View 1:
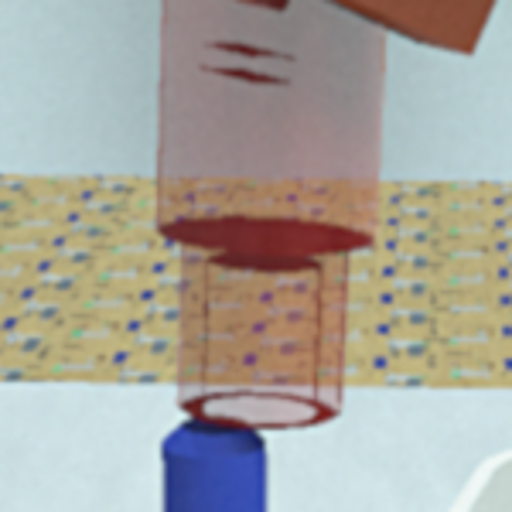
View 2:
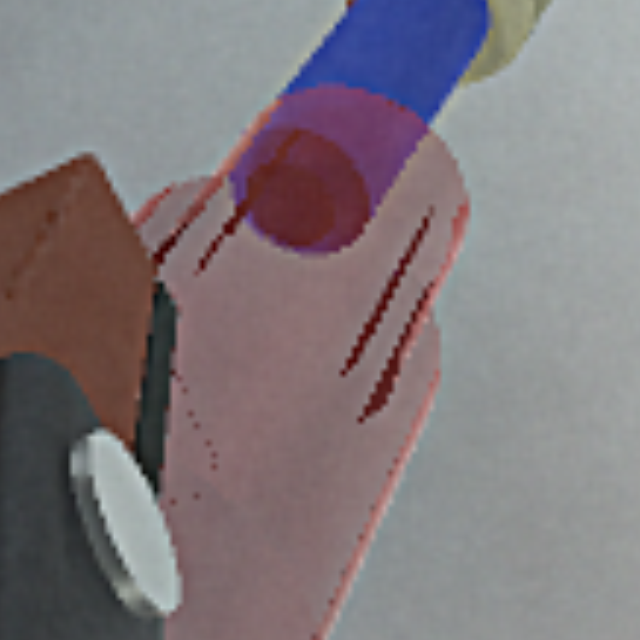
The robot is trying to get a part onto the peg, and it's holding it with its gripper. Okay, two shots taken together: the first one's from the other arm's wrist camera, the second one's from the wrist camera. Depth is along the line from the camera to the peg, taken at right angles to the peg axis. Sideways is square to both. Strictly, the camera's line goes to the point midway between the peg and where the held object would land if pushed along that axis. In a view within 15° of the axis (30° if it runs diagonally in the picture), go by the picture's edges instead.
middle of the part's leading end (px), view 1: (259, 410)
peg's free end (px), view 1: (213, 424)
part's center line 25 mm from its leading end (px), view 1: (271, 98)
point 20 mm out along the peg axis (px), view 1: (209, 176)
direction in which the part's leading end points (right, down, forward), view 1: [-0.06, 0.94, 0.33]
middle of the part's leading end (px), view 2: (350, 193)
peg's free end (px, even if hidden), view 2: (289, 204)
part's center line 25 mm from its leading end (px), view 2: (188, 460)
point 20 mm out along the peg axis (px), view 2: (140, 412)
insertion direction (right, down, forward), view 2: [0.42, -0.47, 0.77]
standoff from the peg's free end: 0.6 mm
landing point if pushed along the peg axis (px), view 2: (353, 188)
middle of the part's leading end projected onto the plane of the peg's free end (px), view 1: (259, 416)
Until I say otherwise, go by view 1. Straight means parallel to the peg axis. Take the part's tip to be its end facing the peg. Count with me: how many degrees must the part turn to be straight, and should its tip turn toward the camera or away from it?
2 degrees, away from the camera.
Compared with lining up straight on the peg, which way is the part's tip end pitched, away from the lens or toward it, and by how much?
Toward the lens, 2°
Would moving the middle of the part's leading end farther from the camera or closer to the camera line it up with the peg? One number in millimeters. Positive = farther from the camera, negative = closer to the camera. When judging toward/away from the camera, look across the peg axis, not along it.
-2.2
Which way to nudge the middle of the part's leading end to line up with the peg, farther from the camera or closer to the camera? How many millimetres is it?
closer, 2.2 mm
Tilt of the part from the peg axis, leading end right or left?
left
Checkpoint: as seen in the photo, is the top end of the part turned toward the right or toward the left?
right
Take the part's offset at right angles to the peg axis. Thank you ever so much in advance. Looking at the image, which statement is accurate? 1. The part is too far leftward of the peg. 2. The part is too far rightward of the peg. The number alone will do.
2
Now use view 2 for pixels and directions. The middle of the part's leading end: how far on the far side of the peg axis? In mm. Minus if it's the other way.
-3.5
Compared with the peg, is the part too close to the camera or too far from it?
Too close
